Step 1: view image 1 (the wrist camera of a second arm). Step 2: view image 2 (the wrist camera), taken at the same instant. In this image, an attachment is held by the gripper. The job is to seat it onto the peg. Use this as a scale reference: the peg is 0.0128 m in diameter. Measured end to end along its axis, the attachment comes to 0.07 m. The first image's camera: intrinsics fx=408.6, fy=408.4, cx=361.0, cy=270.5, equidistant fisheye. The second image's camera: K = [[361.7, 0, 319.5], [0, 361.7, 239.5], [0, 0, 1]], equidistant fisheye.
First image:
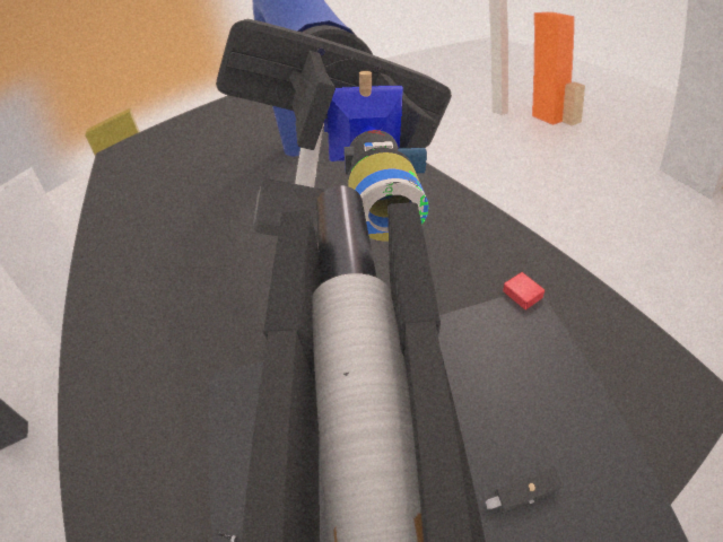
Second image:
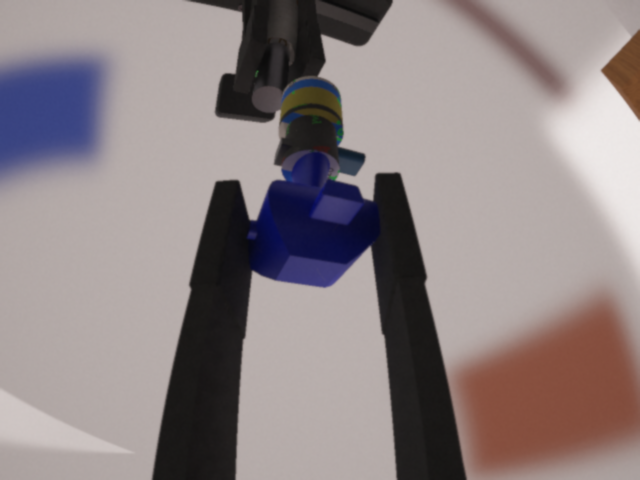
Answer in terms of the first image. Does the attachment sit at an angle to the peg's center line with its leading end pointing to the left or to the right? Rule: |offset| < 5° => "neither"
neither

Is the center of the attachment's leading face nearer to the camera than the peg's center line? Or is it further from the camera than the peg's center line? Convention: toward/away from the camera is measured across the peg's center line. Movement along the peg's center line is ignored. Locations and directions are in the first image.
further

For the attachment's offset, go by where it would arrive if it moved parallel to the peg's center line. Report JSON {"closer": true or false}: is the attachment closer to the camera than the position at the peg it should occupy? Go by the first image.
{"closer": false}

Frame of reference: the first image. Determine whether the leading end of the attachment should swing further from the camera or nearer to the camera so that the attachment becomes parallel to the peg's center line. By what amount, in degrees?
further, 1°

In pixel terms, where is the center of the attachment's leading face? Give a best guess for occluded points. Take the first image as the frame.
(392, 213)

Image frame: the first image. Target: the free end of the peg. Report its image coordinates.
(339, 204)

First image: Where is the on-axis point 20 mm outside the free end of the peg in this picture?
(334, 165)

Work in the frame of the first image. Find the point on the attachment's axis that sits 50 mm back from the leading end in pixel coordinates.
(367, 134)

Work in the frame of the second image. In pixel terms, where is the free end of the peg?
(268, 99)

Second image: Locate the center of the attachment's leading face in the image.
(311, 99)

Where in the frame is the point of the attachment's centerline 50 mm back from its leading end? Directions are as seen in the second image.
(309, 208)

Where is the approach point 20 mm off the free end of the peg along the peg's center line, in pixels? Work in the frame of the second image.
(264, 136)

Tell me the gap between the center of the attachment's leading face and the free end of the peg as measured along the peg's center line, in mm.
0 mm

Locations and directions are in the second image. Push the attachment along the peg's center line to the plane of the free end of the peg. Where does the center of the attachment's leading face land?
(311, 99)

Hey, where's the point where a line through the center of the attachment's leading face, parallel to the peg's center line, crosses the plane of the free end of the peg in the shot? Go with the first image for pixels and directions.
(392, 214)

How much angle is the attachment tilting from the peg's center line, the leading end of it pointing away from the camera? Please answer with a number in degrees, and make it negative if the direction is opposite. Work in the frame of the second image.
1

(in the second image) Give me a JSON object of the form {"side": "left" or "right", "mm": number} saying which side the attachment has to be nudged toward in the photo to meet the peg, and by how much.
{"side": "left", "mm": 16}
